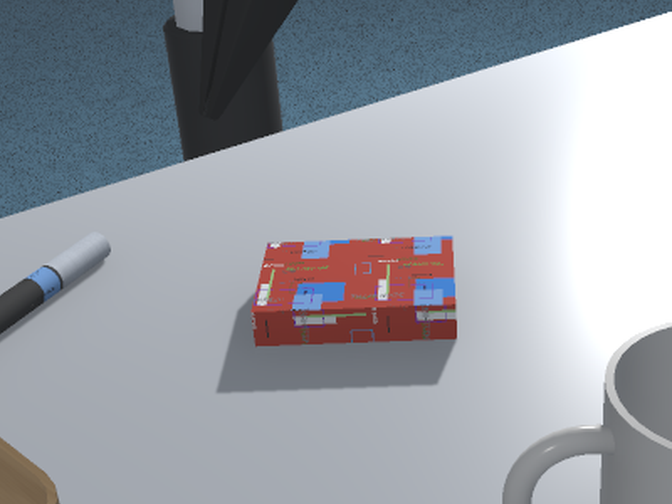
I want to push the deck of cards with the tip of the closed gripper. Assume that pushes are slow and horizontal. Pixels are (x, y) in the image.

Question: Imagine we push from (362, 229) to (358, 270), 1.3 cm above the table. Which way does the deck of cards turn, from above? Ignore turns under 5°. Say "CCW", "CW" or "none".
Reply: none
